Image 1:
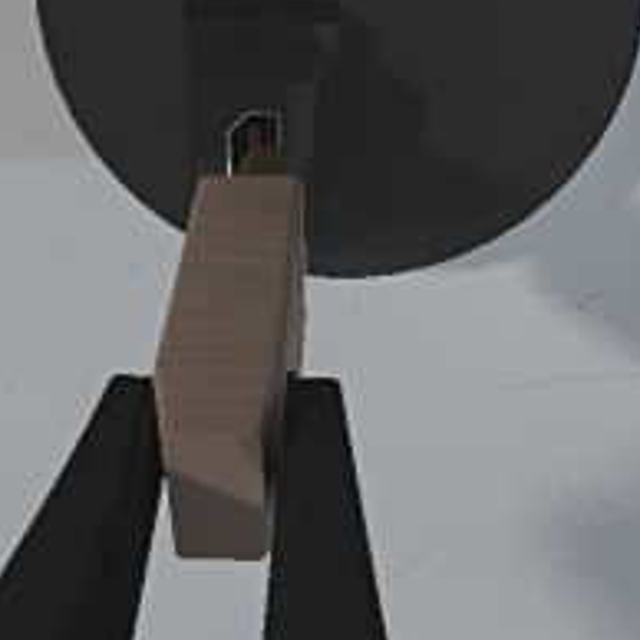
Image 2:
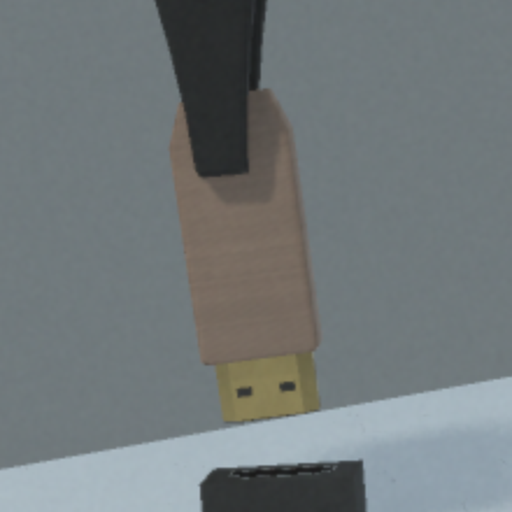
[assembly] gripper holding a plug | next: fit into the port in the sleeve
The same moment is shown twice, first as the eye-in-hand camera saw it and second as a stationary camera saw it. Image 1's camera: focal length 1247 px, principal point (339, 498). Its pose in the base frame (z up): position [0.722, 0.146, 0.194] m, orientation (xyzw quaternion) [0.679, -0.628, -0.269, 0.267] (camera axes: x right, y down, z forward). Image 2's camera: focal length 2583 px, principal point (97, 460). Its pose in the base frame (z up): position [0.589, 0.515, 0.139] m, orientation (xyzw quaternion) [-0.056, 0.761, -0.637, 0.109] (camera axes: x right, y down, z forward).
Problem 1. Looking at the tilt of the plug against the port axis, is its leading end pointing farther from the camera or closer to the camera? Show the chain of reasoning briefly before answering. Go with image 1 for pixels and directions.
Leading end at (261, 208)
30 mm back along its center line: (235, 376)
If it were straight, that would be at (235, 393)
The difference has a component of 16.1 px closer to the camera
At about 8.92 px/mm, that's 16.1 / 8.92 = 1.8 mm
Its rear end leans asin(1.8 / 30) = 3° that way, so its leading end points farther from the camera
Answer: Farther
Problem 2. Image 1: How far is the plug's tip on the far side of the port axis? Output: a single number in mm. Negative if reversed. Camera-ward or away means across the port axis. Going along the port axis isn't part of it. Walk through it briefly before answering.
Image 1: leading end at (261, 208), port at (254, 176)
Image 2: leading end at (271, 416), port at (281, 472)
Let g be the gap along the axis, d the offset away from image 1's camera, and s the offset to the right in image 1
s ≈ 1.3 mm
In image 1 it looks 3.0 mm out along the axis: 0.51 g + 0.86 d - 0.01 s = 3.0
In image 2 it looks 8.1 mm out along the axis: 0.98 g - 0.05 d + 0.17 s = 8.1
Solving: g = 8.0 mm, d = -1.2 mm
Answer: -1.2
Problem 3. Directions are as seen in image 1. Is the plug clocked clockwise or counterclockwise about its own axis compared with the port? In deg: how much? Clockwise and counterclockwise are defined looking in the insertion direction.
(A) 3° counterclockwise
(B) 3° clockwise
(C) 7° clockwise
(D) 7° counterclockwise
A
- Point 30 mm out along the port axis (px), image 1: (228, 345)
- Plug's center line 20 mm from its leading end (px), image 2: (251, 278)
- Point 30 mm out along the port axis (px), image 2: (264, 264)
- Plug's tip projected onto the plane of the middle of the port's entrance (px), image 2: (276, 470)
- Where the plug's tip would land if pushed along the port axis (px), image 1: (267, 169)
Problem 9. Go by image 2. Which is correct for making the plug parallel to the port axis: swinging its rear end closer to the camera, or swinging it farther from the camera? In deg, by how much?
1° closer
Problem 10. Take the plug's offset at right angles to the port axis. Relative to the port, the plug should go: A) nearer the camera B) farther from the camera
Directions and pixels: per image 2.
A
